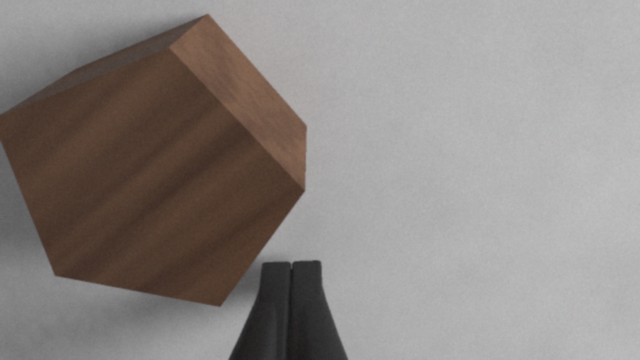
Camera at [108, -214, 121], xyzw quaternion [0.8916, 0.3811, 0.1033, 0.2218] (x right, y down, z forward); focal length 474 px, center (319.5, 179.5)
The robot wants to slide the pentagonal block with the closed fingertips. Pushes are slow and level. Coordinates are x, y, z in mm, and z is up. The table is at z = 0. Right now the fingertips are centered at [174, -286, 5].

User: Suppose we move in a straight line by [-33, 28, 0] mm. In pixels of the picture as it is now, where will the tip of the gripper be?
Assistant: [279, 150]

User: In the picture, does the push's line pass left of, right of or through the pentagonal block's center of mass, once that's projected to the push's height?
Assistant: Right of it

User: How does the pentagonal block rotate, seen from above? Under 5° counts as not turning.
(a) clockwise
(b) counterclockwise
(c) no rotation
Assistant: b

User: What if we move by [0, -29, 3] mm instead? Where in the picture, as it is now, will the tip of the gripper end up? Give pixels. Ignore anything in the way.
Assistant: [229, 331]

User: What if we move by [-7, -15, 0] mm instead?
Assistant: [245, 290]
